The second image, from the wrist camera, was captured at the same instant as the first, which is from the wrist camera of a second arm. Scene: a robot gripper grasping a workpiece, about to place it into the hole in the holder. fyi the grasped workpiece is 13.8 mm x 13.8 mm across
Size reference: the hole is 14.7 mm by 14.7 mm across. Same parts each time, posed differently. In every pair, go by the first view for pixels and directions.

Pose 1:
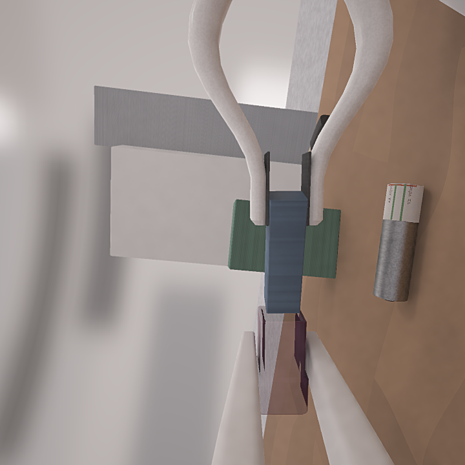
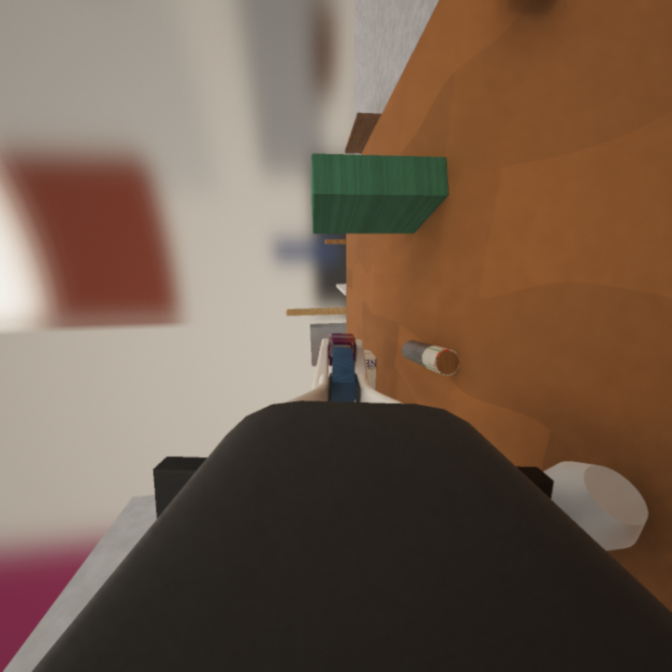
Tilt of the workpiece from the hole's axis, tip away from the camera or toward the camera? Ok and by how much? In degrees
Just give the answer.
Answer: Away, 13.0°
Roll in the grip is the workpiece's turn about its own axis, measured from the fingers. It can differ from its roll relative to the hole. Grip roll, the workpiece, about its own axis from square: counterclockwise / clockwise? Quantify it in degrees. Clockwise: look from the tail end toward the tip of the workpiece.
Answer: 0.0°
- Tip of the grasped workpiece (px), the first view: (281, 304)
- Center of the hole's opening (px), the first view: (280, 313)

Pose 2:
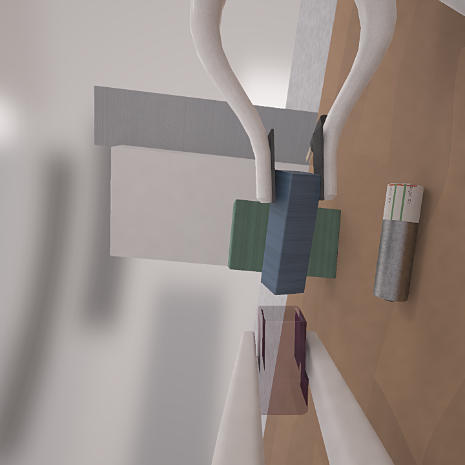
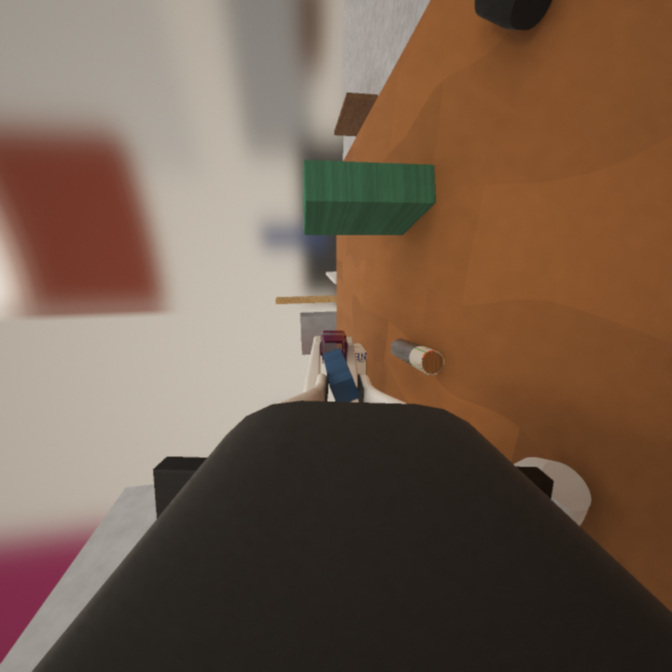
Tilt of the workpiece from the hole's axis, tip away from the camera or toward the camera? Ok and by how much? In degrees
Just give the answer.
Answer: Away, 5.7°
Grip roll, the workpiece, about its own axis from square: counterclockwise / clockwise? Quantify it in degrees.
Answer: Counterclockwise, 21.1°
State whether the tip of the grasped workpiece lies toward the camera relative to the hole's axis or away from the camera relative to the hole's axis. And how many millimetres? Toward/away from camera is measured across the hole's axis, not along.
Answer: Toward, 2 mm
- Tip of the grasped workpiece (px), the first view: (281, 287)
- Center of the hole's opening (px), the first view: (280, 313)

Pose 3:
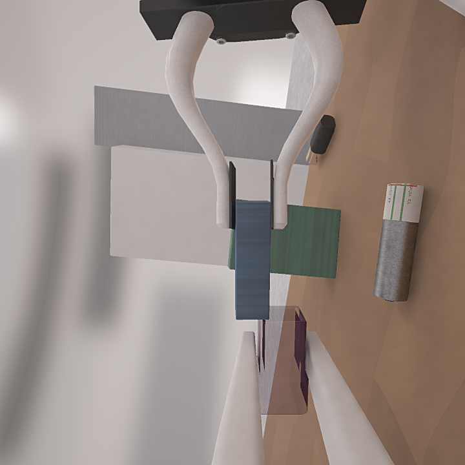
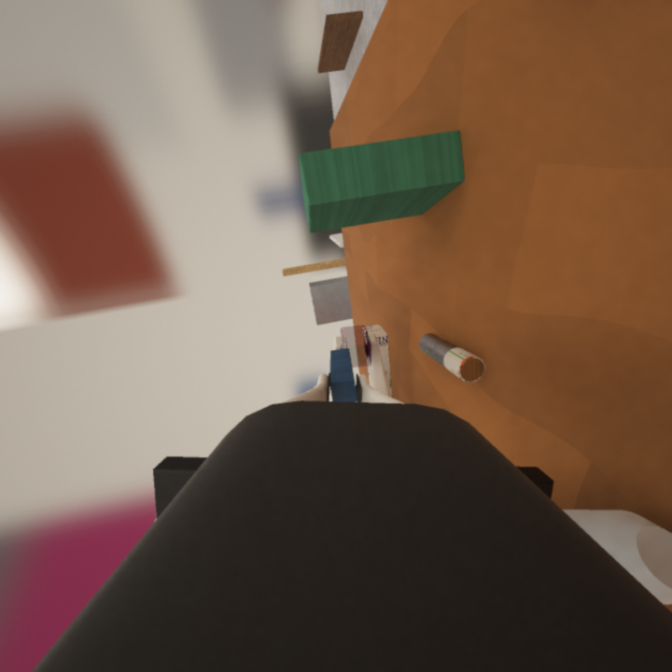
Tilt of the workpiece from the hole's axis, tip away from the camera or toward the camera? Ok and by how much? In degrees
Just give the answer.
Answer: 0.0°
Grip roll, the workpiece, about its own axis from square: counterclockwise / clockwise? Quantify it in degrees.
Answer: Counterclockwise, 8.9°
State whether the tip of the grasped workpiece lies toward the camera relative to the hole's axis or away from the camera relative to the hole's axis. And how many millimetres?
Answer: Toward, 2 mm
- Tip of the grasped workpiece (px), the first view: (251, 313)
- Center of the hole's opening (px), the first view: (280, 313)
